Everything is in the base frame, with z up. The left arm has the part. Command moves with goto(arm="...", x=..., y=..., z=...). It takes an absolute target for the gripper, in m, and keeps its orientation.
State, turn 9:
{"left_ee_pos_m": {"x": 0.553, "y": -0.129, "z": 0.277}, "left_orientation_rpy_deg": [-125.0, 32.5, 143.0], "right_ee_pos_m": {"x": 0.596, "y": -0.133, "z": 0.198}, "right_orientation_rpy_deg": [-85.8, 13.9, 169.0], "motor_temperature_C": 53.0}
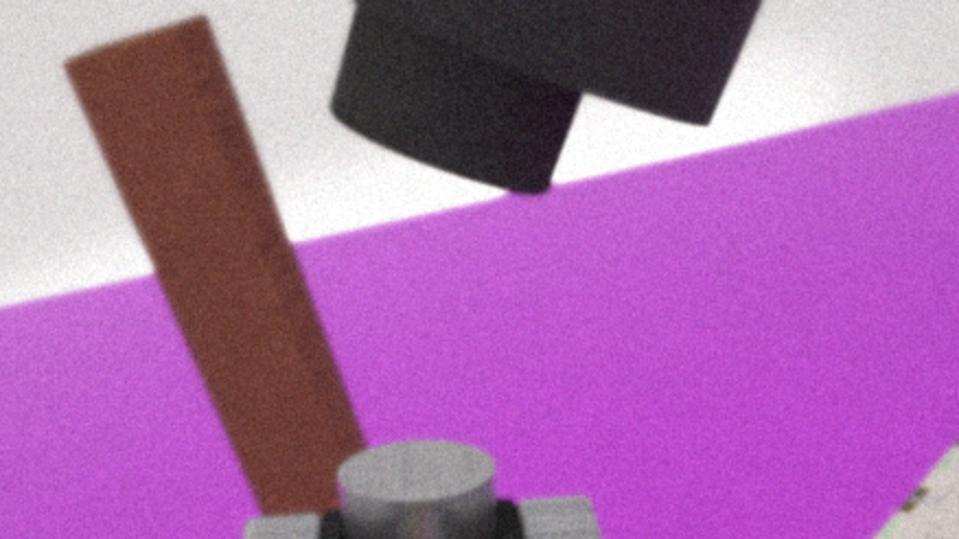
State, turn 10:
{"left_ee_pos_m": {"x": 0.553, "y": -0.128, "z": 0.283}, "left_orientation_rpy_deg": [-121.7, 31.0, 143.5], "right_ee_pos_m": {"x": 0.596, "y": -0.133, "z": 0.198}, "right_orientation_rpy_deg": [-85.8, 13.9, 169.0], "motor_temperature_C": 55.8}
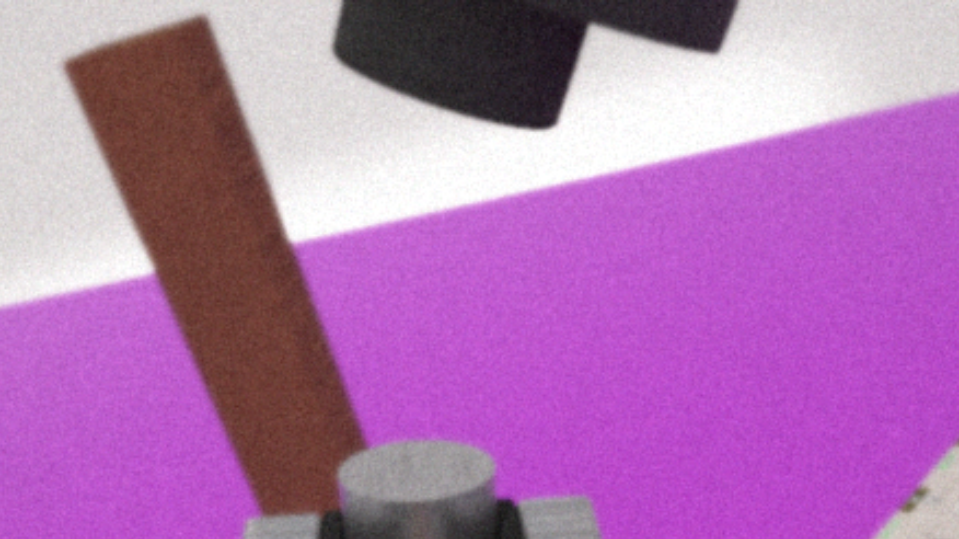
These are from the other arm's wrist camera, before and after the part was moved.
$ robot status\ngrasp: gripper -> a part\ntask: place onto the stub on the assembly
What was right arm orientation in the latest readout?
[-85.8, 13.9, 169.0]

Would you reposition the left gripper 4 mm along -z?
goto(arm="left", x=0.553, y=-0.128, z=0.279)
